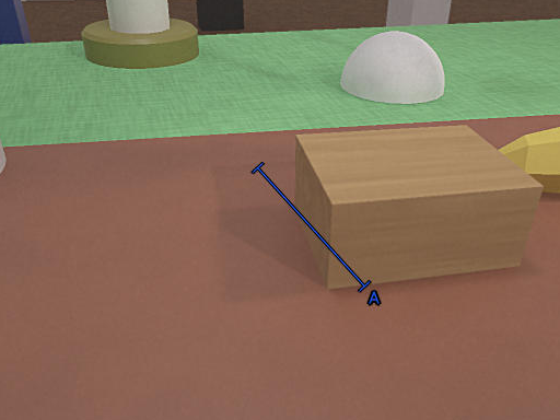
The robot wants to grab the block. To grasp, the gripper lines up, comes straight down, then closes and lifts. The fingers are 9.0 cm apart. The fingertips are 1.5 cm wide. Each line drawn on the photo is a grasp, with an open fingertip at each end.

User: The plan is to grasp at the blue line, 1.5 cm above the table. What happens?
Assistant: It slips out as the fingers close.
